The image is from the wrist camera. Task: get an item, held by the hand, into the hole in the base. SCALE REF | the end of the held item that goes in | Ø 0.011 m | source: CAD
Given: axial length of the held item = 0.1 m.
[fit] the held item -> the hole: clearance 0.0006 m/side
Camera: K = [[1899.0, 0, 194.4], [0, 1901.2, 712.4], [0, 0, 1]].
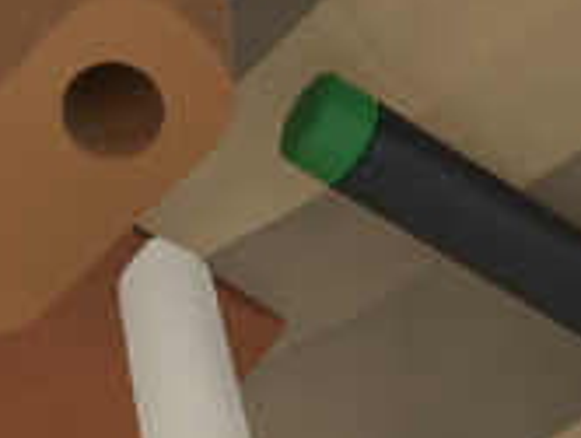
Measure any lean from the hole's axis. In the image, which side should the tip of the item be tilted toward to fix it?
Right
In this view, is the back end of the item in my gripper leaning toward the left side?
No
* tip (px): [157, 247]
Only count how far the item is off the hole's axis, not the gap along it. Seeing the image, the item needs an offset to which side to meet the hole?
The left
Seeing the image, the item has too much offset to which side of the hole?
The right
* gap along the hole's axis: 0.7 cm
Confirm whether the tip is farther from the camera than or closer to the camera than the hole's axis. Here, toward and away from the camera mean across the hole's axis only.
farther
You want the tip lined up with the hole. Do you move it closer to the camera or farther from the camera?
closer
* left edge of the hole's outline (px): [60, 109]
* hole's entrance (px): [112, 111]
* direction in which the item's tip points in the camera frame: [-0.11, -0.67, 0.73]
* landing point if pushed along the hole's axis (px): [157, 218]
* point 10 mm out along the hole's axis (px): [110, 151]
